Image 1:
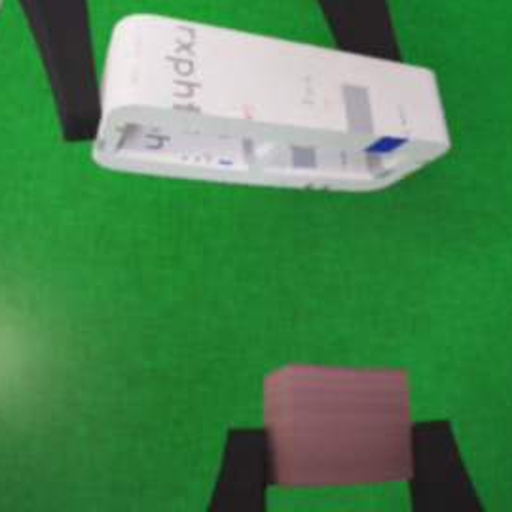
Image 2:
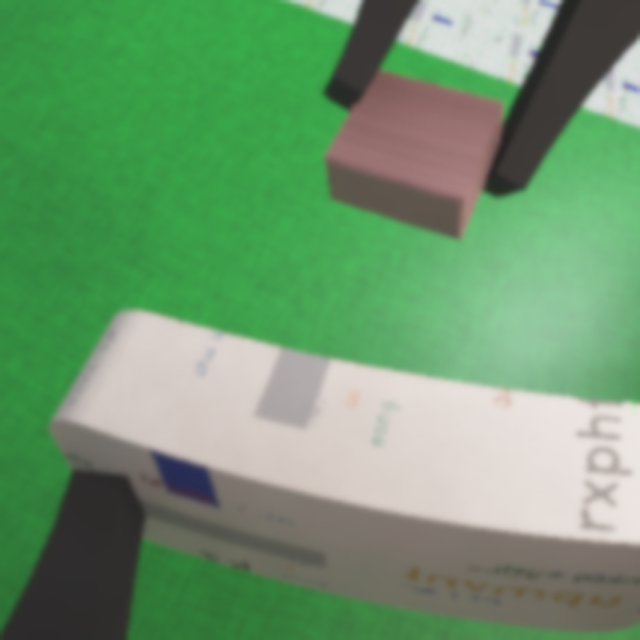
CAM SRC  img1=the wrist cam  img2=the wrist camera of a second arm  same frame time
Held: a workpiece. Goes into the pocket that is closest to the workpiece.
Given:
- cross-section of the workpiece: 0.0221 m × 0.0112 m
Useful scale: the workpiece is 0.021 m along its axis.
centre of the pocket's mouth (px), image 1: [334, 164]
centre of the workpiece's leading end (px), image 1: [335, 372]
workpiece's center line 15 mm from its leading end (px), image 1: [338, 453]
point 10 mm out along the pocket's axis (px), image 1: [340, 212]
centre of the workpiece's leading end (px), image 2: [392, 201]
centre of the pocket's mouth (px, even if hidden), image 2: [285, 415]
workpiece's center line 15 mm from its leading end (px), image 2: [427, 130]
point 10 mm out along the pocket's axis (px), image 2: [309, 352]
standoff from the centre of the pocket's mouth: 40 mm
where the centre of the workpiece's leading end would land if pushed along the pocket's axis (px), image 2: [317, 425]
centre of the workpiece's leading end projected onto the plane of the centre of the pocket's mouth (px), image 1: [316, 163]
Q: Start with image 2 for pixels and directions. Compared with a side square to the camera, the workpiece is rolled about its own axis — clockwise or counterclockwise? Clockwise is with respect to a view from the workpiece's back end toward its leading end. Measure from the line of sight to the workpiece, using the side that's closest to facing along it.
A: clockwise
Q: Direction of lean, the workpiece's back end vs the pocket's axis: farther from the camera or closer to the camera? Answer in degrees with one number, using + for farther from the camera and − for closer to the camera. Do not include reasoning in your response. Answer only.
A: -13
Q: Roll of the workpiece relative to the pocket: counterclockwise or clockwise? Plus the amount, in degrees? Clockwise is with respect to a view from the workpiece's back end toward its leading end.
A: 0°
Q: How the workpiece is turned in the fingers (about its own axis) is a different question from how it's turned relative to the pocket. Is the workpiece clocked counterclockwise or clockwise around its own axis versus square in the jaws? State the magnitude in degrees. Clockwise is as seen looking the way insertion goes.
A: 25° clockwise
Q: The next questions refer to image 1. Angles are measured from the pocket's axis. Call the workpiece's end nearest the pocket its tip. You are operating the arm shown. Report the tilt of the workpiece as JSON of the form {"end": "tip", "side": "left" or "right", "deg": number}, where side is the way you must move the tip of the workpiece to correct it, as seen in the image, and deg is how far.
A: {"end": "tip", "side": "left", "deg": 3}
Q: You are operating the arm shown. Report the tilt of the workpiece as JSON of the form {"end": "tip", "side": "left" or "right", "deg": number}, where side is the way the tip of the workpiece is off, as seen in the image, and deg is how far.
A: {"end": "tip", "side": "right", "deg": 3}
